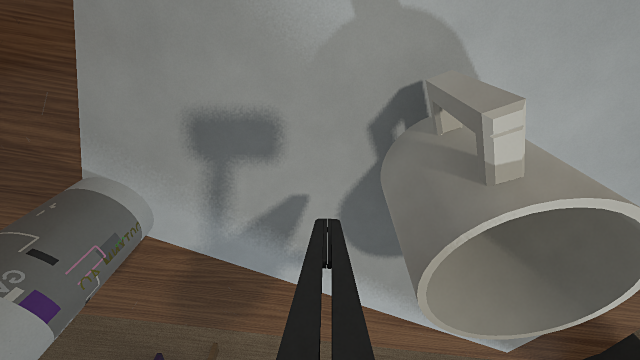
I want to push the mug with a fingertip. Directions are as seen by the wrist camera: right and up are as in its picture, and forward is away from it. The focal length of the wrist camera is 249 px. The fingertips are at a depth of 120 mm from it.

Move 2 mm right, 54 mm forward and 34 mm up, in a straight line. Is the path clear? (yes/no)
no

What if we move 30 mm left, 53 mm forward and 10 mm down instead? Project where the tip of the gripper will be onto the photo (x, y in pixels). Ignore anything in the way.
(282, 224)

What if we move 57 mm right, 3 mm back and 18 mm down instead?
(449, 261)

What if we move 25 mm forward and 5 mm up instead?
(326, 206)

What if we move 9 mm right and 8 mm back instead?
(347, 224)
